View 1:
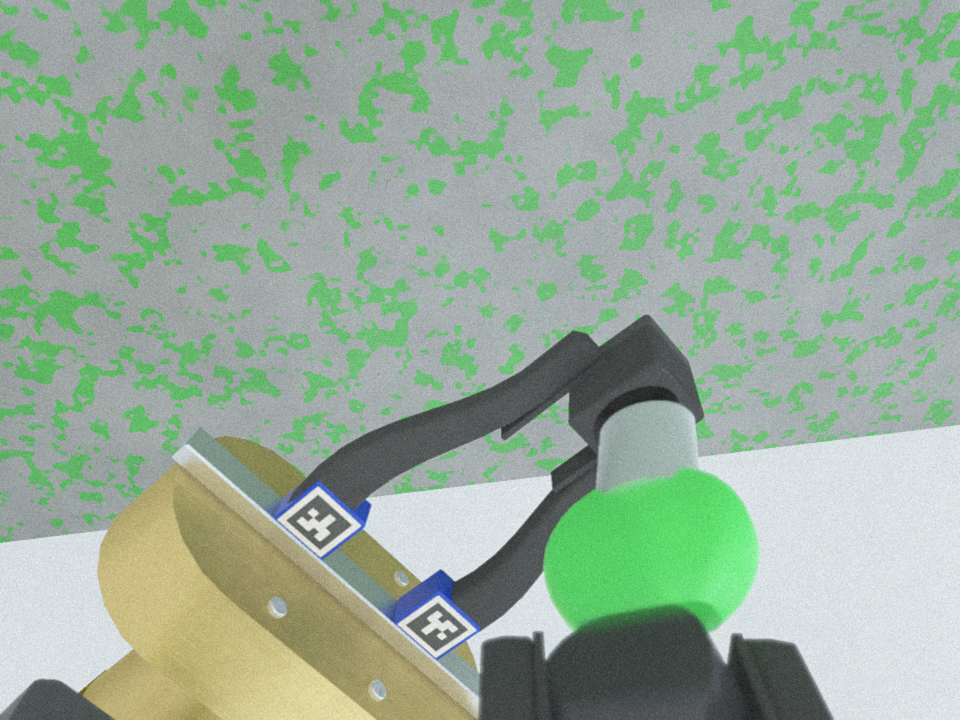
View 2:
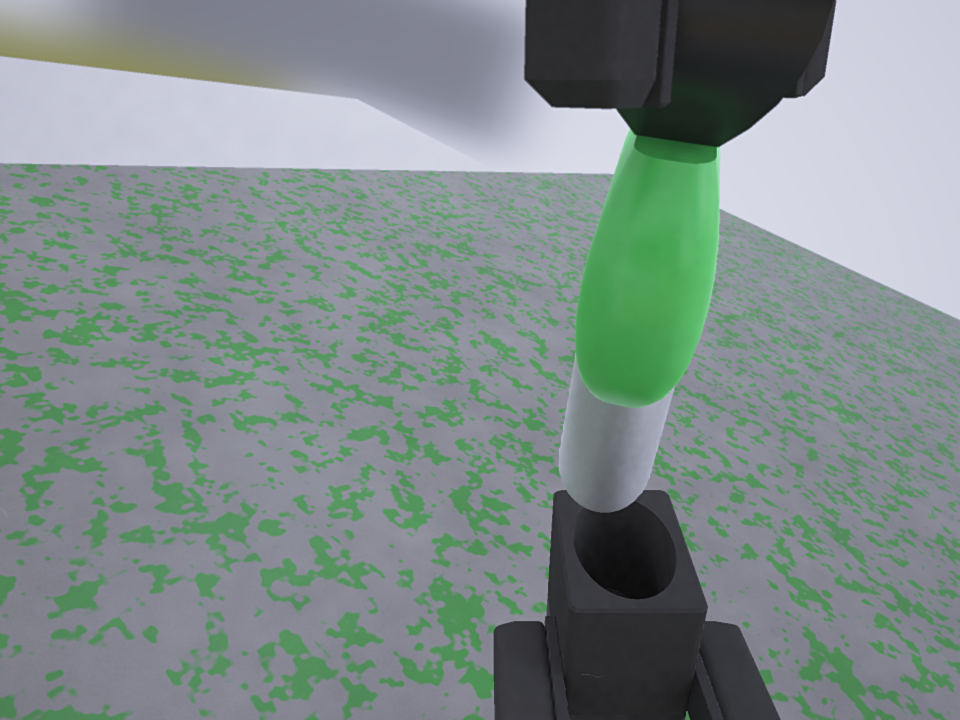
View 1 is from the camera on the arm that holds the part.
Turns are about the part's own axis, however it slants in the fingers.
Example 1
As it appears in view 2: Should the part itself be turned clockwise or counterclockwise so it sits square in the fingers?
Clockwise

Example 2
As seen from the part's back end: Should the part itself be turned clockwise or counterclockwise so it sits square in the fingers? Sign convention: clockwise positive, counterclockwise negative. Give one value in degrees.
28

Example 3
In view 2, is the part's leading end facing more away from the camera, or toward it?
Away
